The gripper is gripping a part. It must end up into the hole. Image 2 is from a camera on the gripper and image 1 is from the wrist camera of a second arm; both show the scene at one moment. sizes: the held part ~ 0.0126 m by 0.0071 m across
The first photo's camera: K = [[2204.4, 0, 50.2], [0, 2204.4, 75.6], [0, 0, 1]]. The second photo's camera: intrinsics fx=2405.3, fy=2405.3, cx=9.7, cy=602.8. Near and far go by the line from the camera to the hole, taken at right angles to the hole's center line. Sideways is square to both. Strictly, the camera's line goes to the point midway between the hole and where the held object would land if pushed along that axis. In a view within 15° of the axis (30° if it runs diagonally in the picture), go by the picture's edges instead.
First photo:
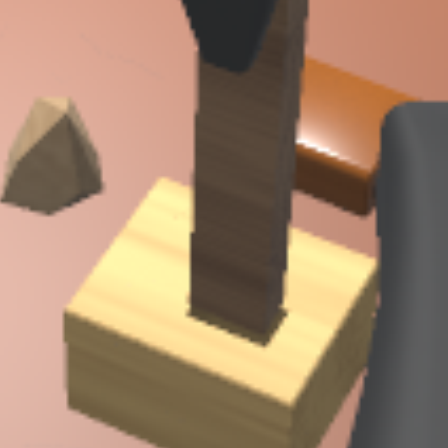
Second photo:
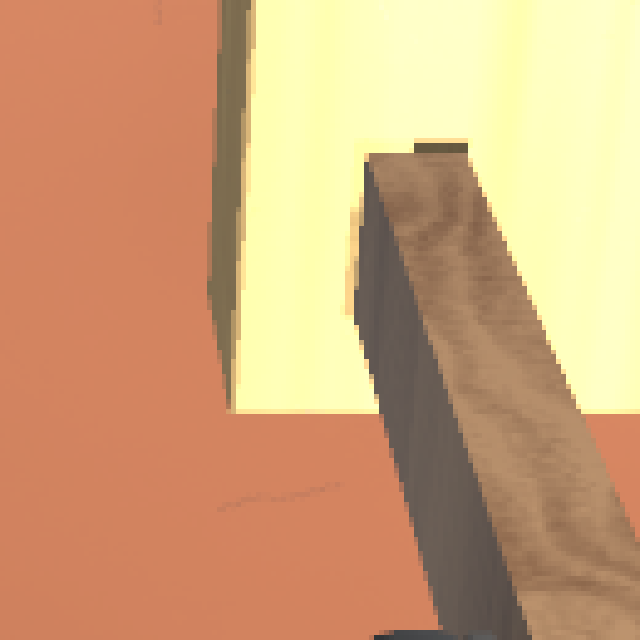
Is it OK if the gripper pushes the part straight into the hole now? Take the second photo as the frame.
Yes. It's lined up and straight, so guide it straight in.
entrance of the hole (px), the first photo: (237, 313)
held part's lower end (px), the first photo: (236, 304)
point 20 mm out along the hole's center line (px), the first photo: (240, 225)
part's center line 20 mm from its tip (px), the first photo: (241, 217)
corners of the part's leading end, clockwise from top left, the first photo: (209, 273), (283, 304), (263, 336), (188, 304)
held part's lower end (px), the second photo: (408, 236)
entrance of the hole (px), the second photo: (404, 230)
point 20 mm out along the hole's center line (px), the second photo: (448, 339)
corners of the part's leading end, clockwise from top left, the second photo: (366, 152), (466, 152), (449, 317), (353, 316)
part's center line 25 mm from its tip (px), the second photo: (461, 385)
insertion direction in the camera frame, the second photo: [0.00, -0.49, 0.87]
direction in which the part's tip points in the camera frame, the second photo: [0.01, -0.51, 0.86]
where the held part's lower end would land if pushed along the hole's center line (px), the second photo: (405, 226)
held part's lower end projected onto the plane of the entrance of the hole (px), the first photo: (235, 312)
